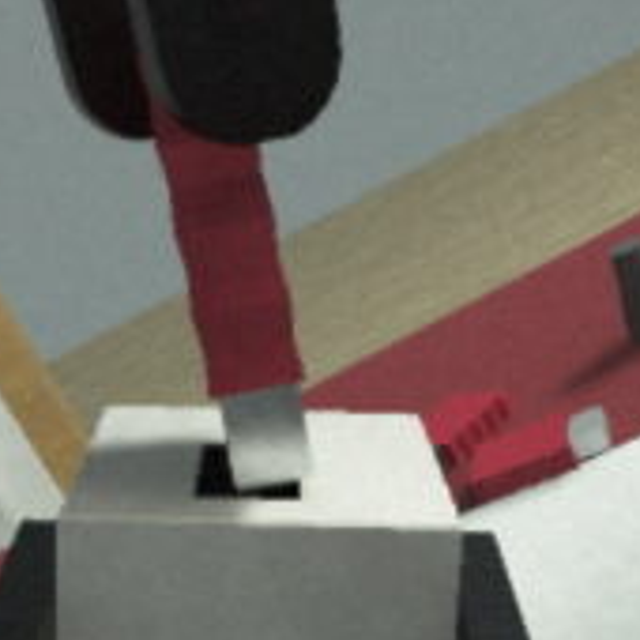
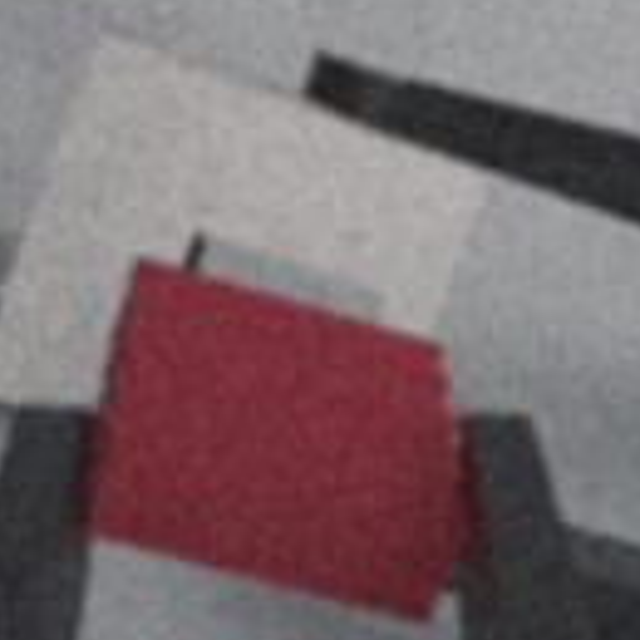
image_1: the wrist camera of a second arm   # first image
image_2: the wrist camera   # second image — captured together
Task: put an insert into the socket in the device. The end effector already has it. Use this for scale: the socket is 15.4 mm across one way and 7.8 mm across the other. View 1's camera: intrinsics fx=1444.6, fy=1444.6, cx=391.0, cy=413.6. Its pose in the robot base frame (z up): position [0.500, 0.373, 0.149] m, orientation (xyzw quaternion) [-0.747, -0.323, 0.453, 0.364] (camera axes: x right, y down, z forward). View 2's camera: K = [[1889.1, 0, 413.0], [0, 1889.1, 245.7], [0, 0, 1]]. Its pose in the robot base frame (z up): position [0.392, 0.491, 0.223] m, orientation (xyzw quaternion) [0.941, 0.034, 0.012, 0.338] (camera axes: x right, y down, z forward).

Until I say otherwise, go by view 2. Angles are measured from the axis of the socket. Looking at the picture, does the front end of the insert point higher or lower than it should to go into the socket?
higher
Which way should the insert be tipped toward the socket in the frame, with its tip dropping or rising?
dropping
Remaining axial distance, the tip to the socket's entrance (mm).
1 mm
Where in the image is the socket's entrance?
(271, 313)
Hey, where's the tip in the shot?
(280, 293)
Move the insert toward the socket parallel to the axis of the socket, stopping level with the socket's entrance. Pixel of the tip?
(279, 291)
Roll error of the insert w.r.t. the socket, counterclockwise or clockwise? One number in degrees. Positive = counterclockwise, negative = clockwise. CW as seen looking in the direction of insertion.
3
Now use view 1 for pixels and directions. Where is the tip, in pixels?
(272, 460)
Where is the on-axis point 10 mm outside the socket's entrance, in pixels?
(252, 351)
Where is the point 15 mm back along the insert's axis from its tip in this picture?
(236, 283)
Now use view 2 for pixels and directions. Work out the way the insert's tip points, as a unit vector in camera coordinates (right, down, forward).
[-0.05, -0.38, 0.92]
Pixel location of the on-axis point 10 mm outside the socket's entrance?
(279, 342)
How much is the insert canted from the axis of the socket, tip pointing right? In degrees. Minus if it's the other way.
4
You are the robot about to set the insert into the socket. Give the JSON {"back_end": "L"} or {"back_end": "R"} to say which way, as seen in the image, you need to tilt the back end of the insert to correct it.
{"back_end": "R"}
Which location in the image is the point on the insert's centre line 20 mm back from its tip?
(277, 410)
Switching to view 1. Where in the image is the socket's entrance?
(248, 469)
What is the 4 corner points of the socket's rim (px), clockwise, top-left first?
(205, 443), (294, 445), (298, 499), (196, 497)
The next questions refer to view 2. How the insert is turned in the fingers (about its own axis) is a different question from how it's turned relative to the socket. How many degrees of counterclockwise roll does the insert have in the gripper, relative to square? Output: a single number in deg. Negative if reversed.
-16
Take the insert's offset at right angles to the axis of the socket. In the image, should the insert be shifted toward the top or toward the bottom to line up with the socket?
Toward the bottom
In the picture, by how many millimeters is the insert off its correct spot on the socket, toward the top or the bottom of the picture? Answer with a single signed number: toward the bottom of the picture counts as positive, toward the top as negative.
-2 mm
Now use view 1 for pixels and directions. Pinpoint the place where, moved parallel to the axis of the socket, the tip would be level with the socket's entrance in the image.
(271, 470)
